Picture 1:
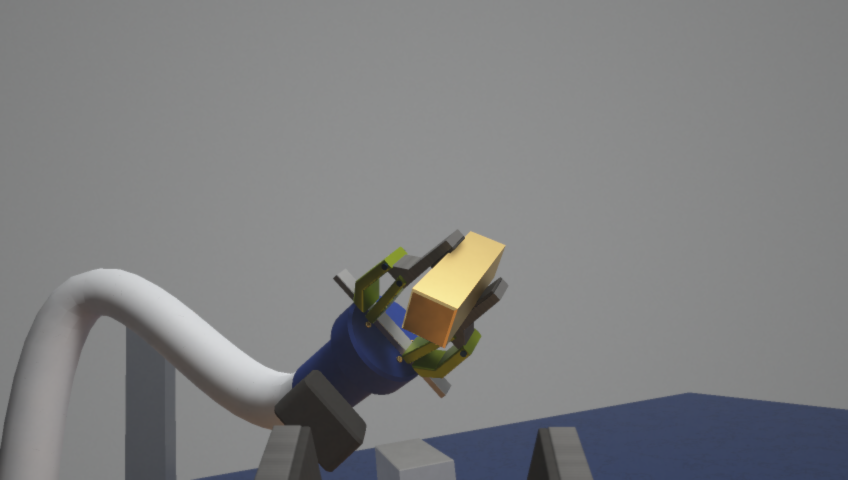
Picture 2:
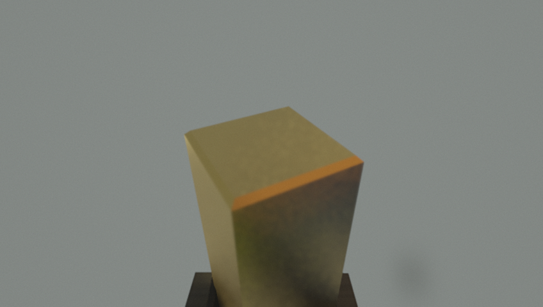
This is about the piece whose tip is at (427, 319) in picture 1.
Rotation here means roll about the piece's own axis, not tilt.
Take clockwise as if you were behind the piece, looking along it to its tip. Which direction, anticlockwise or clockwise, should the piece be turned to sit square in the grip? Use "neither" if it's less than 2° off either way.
Anticlockwise
